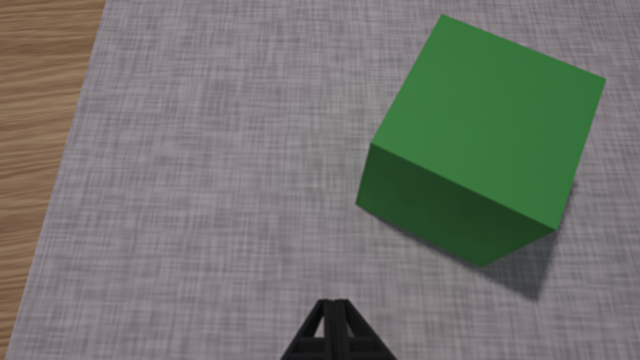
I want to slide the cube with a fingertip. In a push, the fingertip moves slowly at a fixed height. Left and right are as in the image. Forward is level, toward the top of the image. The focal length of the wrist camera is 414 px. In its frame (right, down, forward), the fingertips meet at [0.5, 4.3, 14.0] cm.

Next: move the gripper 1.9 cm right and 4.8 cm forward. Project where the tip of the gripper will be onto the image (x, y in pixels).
[382, 175]

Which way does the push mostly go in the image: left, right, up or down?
up

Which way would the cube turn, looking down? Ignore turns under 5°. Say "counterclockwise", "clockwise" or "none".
clockwise

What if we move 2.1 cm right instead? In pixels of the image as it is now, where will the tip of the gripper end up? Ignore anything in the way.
[396, 307]

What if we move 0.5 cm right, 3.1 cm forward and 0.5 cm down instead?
[345, 223]
